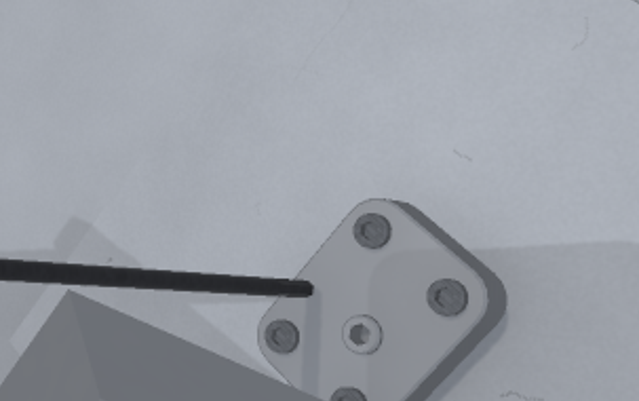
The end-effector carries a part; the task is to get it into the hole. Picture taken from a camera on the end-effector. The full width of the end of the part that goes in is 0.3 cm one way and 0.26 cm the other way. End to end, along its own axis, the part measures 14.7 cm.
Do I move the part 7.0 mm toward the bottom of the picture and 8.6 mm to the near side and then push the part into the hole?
Yes. It's already straight, so go ahead.

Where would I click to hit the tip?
(306, 289)

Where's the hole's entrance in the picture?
(359, 334)

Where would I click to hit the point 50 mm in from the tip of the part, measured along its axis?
(114, 276)

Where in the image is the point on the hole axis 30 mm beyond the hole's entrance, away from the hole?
(254, 331)

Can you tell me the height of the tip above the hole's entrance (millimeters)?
1.2 mm

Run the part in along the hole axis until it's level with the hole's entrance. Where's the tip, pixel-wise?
(310, 289)
